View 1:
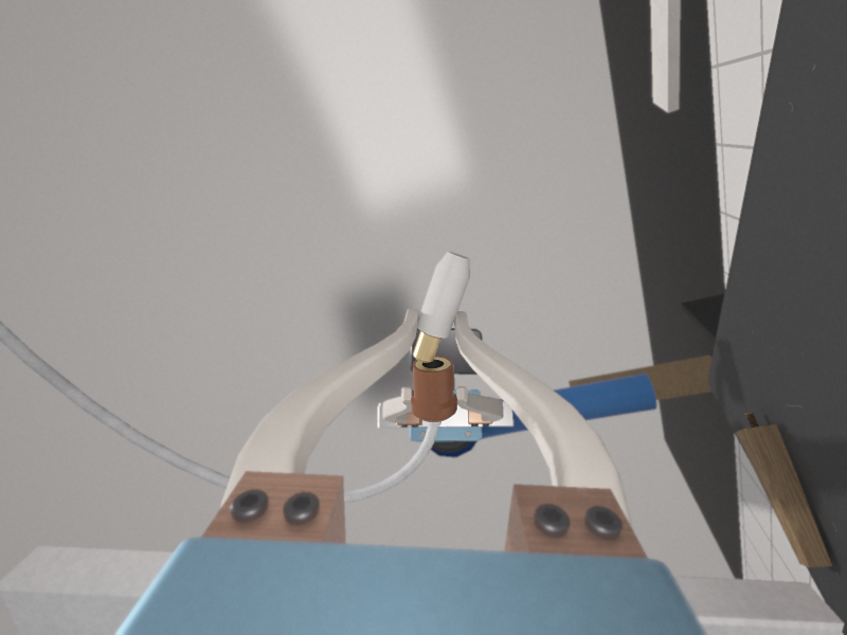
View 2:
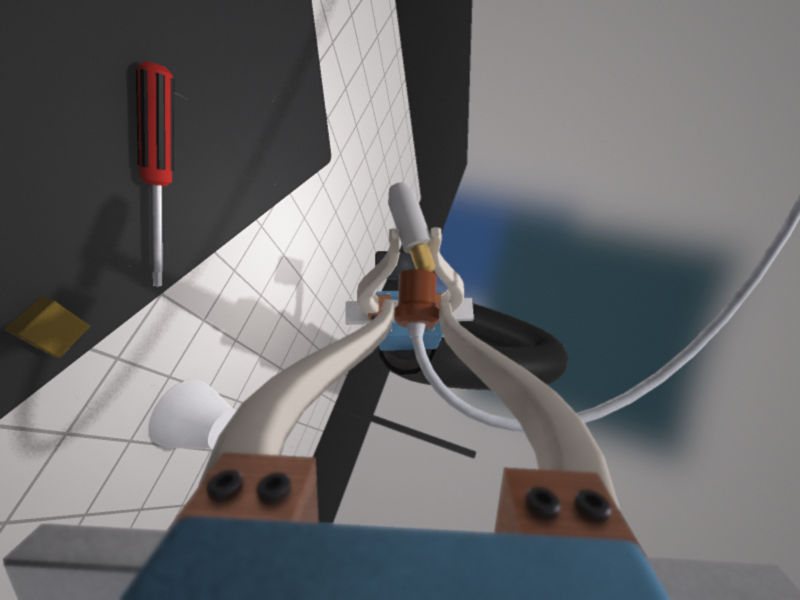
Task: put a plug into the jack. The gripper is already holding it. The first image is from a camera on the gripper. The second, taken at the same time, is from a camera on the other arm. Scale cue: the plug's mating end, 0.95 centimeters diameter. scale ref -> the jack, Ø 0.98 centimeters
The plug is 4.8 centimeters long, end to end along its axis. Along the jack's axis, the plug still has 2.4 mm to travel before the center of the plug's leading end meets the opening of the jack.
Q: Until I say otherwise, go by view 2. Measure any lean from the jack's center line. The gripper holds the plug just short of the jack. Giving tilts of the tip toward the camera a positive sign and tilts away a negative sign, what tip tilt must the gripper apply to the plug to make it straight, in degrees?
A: +3°
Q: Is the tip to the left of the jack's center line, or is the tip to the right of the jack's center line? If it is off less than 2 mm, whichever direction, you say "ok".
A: right
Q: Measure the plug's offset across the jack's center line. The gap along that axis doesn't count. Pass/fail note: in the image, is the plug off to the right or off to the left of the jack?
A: Off to the right
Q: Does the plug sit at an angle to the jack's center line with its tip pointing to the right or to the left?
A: right
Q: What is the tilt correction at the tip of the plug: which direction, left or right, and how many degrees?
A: Left, 20°
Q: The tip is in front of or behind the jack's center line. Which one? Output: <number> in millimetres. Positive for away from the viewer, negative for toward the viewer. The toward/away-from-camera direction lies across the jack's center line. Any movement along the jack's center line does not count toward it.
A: 0.6
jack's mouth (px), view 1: (433, 363)
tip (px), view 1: (422, 359)
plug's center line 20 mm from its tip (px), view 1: (436, 317)
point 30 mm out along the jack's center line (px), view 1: (431, 298)
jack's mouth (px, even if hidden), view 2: (417, 275)
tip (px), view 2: (427, 272)
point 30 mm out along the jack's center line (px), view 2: (419, 220)
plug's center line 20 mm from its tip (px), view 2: (414, 235)
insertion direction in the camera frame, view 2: [-0.03, 0.96, -0.29]
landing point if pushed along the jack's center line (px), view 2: (427, 276)
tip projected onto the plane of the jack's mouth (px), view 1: (422, 364)
